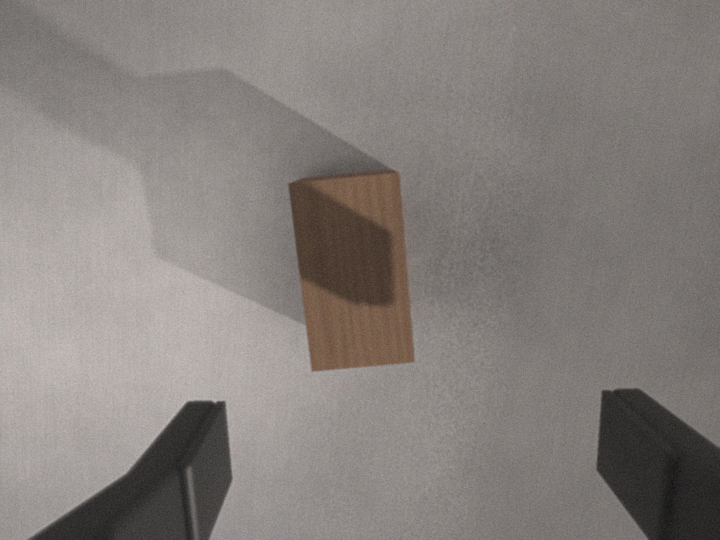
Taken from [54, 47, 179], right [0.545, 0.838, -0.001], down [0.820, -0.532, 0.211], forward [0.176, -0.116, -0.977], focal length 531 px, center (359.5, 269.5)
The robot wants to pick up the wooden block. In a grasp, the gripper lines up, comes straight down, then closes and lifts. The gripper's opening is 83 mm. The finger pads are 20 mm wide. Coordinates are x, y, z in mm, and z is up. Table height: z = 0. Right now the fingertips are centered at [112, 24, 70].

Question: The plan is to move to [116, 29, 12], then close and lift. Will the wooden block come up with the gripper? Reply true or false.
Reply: false

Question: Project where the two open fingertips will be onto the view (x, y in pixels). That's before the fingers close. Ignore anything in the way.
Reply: [291, 351] and [541, 344]

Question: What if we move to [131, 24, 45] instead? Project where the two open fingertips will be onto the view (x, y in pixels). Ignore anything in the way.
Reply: [291, 447] and [592, 439]

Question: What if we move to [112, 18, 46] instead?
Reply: [232, 405] and [540, 396]
